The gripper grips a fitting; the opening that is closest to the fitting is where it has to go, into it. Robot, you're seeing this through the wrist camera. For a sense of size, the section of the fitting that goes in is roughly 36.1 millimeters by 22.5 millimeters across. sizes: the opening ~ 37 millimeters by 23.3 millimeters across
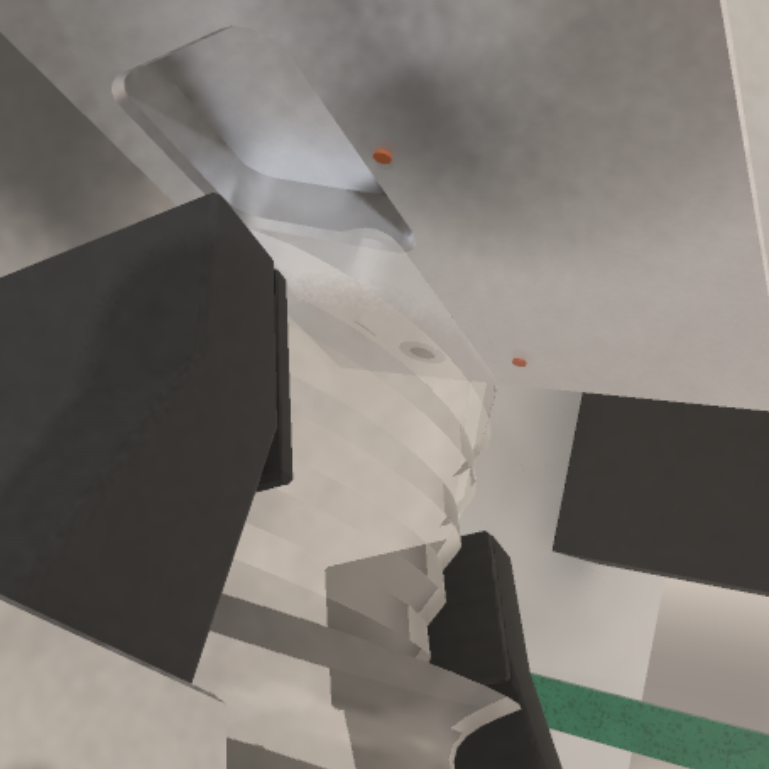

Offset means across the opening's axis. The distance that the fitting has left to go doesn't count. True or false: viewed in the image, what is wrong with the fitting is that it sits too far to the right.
True
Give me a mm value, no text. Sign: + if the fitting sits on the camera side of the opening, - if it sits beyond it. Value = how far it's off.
-4.3
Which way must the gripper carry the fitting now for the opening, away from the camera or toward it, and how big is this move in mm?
Toward the camera, 4.3 mm.
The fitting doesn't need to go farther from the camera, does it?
No, it doesn't.
